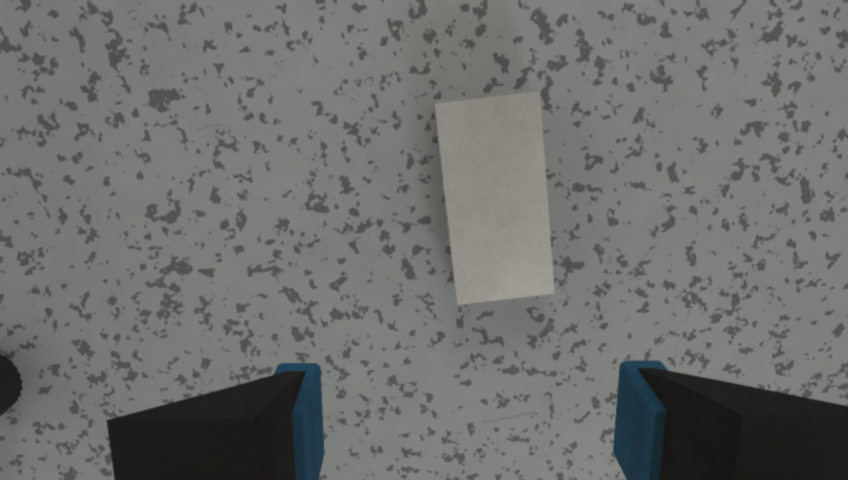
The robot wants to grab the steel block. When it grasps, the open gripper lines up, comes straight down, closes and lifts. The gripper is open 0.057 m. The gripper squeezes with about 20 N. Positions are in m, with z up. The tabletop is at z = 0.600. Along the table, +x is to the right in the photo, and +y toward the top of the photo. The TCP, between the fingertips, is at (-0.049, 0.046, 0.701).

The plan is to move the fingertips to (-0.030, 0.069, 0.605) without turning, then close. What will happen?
It's held firmly, and lifts cleanly.

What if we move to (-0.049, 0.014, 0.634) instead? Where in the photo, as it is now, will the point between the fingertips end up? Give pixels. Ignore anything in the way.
(450, 395)
